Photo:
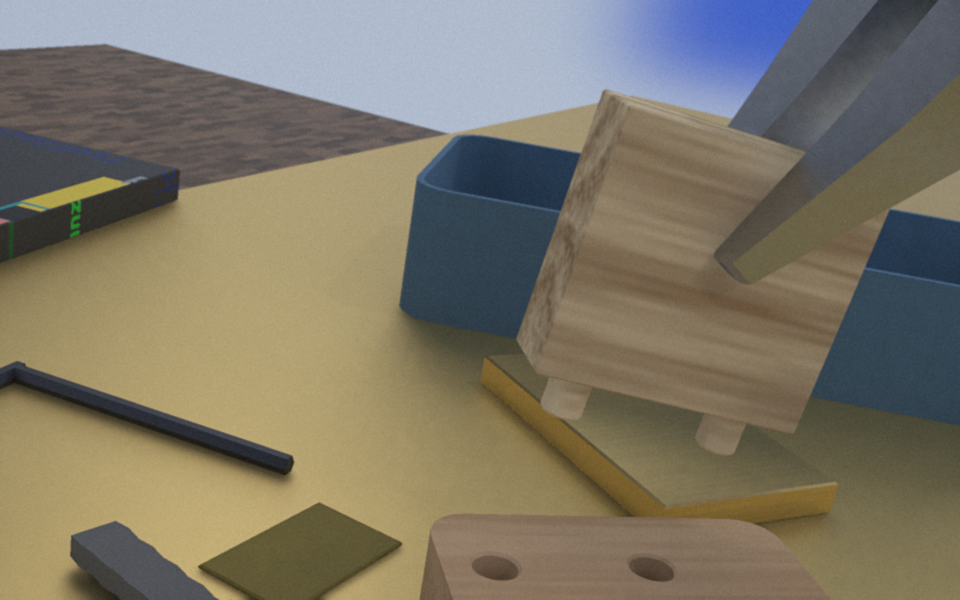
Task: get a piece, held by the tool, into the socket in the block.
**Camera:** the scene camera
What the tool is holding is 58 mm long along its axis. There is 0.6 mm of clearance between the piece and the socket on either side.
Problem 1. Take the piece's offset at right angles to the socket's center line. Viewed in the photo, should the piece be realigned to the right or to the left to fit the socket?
Left
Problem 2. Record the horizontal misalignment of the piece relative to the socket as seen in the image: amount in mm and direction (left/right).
6.4 mm right
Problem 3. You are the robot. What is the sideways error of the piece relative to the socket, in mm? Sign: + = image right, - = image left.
+6.4 mm
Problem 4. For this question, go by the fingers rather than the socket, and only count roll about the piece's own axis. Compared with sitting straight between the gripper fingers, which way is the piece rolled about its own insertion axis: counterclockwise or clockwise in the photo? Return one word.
clockwise
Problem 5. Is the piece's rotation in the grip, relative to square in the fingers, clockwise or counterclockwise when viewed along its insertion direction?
Clockwise
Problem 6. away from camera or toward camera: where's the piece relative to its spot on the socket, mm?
away from camera, 2.8 mm
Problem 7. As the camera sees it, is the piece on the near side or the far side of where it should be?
the far side
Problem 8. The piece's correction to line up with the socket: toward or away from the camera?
Toward
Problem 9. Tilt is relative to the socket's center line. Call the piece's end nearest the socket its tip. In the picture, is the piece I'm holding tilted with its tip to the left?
Yes
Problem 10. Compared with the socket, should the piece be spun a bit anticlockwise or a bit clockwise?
anticlockwise
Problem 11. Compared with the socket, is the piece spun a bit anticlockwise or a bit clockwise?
clockwise
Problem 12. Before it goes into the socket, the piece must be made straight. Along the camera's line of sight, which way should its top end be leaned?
Toward the camera
